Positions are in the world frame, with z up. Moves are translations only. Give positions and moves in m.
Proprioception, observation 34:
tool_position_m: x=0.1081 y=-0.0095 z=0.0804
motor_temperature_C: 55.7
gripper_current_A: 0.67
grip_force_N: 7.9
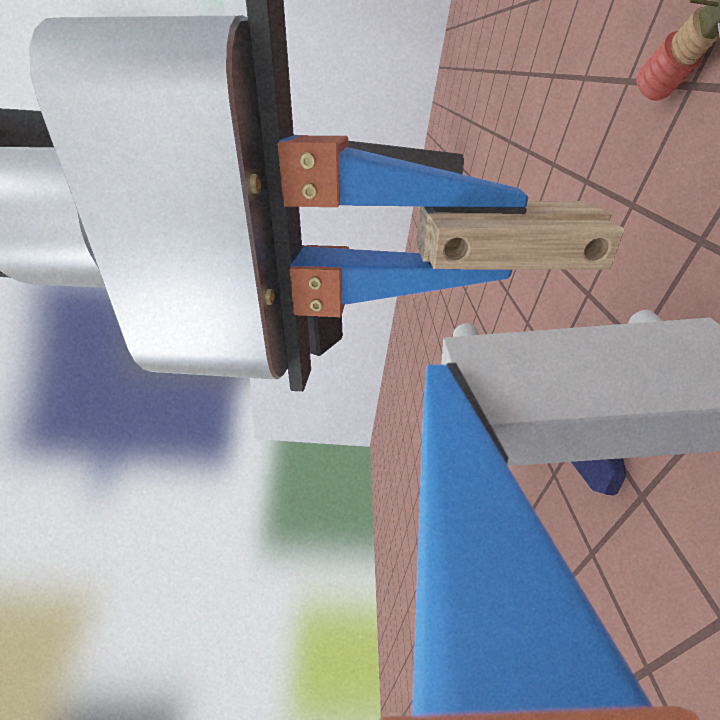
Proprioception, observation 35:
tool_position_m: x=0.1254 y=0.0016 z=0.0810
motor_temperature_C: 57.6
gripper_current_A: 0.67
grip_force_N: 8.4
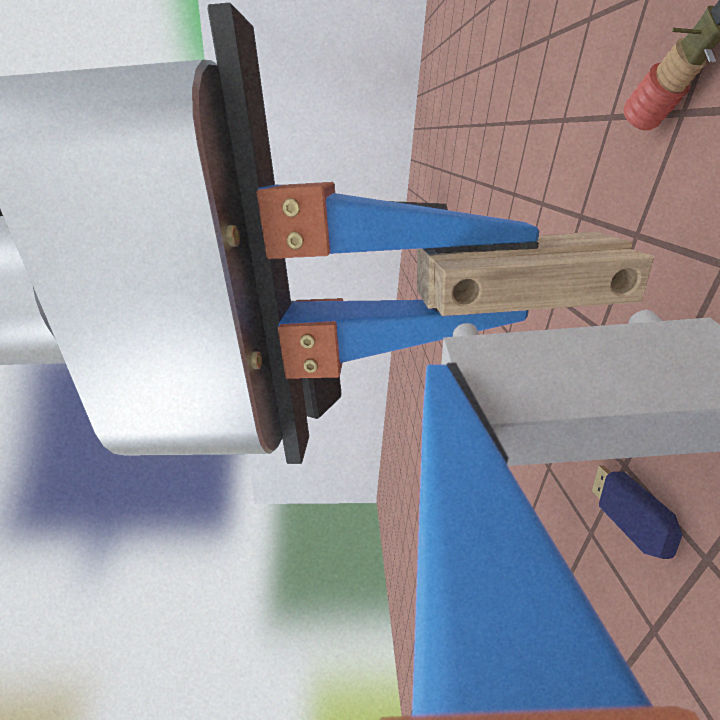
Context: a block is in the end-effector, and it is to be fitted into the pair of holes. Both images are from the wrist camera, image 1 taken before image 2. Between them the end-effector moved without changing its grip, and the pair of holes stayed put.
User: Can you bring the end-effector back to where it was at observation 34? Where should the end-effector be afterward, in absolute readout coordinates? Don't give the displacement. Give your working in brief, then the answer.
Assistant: Now at x=0.1254 y=0.0016 z=0.0810
Move by x=-0.0173 y=-0.0111 z=-0.0006
x: 0.1254 - 0.0173 = 0.1081
y: 0.0016 - 0.0111 = -0.0095
z: 0.0810 - 0.0006 = 0.0804
So: x=0.1081 y=-0.0095 z=0.0804
